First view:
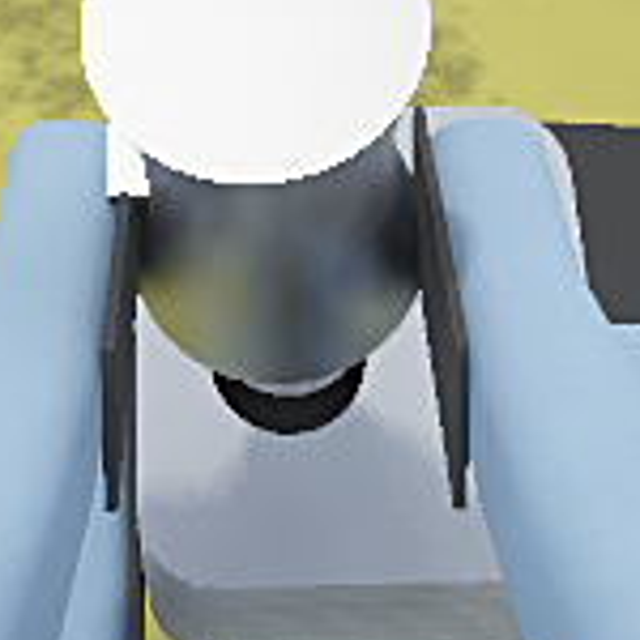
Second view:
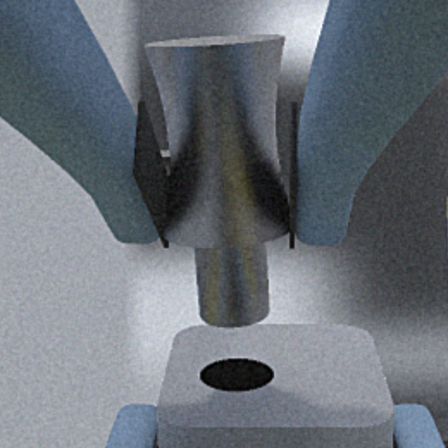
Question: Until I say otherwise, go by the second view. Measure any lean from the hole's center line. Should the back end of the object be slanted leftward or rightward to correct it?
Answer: It should be slanted rightward.
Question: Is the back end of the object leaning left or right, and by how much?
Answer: Left, 3°
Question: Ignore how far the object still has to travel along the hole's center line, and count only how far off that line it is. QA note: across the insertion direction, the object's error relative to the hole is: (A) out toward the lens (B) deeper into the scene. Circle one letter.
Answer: A
